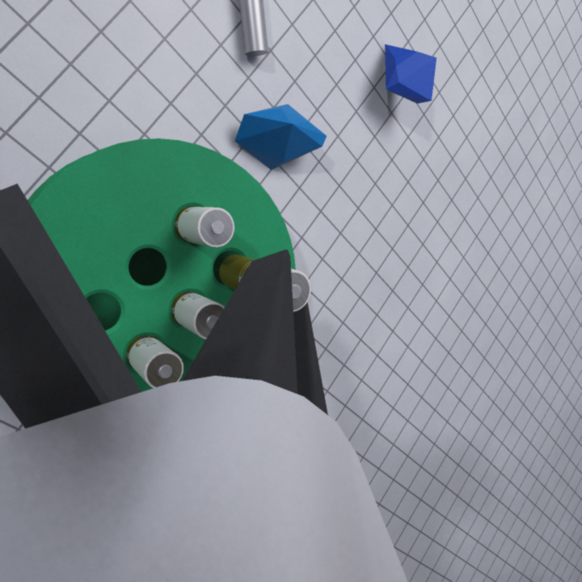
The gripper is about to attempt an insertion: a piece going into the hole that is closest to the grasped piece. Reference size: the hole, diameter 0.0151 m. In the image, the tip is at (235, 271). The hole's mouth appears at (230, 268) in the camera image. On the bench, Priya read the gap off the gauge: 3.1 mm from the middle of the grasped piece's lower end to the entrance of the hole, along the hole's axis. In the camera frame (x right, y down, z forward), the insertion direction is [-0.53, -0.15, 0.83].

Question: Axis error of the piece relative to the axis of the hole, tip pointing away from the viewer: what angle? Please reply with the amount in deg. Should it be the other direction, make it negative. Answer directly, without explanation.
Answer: 2.6
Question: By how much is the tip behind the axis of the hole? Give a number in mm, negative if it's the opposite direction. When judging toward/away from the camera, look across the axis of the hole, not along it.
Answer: 1.0
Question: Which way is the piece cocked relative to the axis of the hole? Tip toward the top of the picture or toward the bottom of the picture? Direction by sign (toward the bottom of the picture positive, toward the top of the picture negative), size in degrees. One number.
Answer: -1.4
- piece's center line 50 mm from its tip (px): (293, 291)
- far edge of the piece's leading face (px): (249, 275)
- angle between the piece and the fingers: 31.8 degrees
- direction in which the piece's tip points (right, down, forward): [-0.49, -0.17, 0.86]
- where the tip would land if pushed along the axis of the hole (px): (231, 270)
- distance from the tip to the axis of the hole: 1.3 mm
